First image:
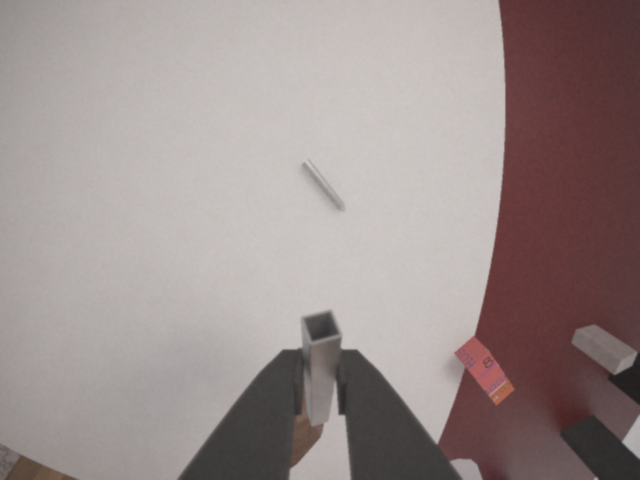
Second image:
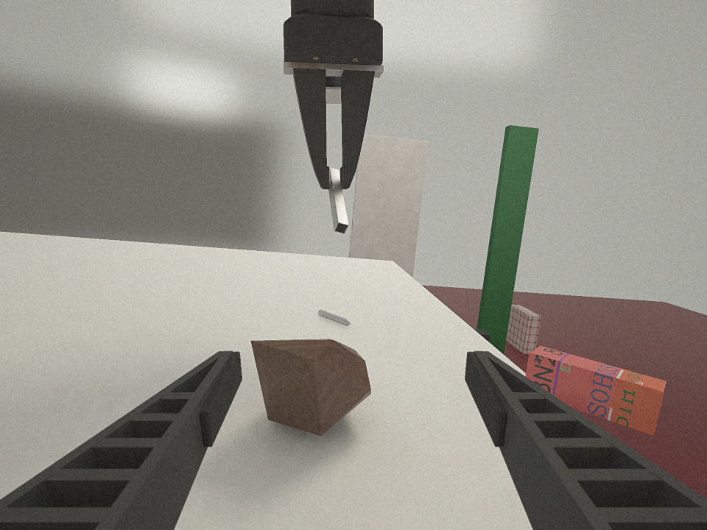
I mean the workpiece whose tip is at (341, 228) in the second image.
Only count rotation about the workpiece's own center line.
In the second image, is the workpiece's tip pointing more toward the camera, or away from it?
toward
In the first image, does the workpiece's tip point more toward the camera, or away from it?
away
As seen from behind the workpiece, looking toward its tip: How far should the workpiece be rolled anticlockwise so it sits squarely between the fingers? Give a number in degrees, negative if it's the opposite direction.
-18
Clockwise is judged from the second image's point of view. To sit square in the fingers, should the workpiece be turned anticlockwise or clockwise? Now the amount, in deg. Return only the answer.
anticlockwise, 18°
